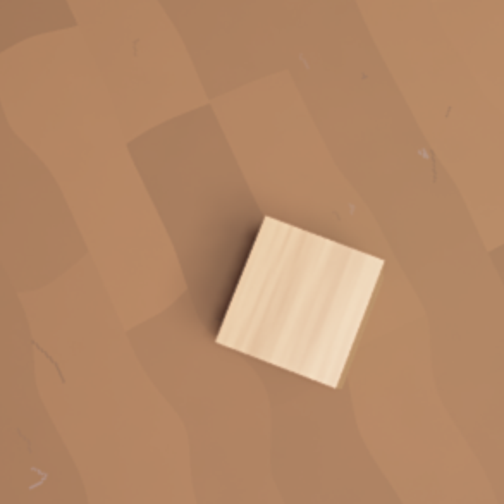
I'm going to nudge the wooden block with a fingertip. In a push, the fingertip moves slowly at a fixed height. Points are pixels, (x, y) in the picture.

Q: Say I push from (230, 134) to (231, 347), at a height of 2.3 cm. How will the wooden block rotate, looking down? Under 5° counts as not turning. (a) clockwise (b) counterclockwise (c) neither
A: b
